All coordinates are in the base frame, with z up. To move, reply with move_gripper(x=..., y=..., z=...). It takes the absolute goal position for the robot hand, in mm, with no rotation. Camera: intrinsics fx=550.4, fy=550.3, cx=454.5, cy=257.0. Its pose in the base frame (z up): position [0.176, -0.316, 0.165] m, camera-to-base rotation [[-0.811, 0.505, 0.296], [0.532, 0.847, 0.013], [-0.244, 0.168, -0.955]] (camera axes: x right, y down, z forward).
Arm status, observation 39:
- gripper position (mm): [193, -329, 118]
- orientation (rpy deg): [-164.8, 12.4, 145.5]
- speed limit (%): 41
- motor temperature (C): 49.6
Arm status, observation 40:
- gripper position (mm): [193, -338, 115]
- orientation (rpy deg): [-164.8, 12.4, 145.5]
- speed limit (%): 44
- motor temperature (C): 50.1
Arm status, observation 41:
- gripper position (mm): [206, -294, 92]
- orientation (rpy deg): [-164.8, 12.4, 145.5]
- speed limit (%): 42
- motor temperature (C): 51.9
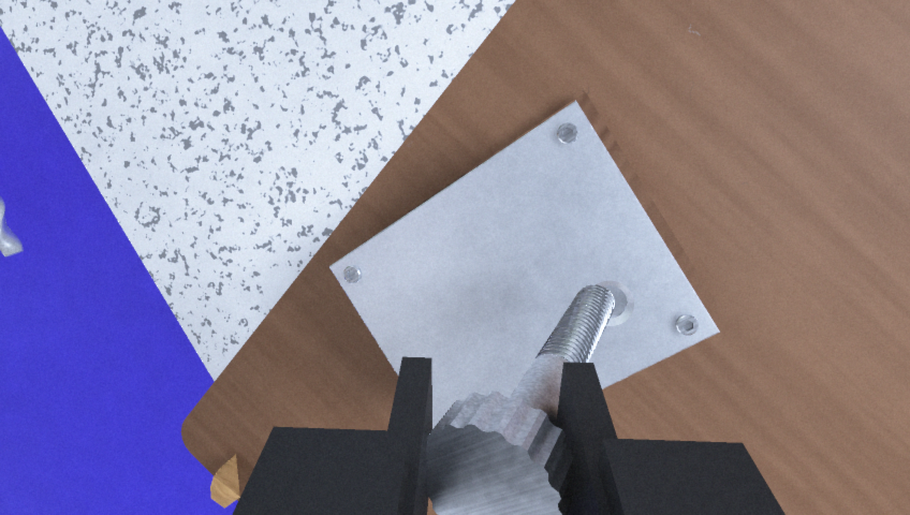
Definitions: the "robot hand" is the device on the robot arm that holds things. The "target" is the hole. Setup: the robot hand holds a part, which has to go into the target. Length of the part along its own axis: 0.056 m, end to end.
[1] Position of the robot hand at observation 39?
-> [193, -329, 118]
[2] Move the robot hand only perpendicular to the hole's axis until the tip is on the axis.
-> move_gripper(x=207, y=-287, z=92)
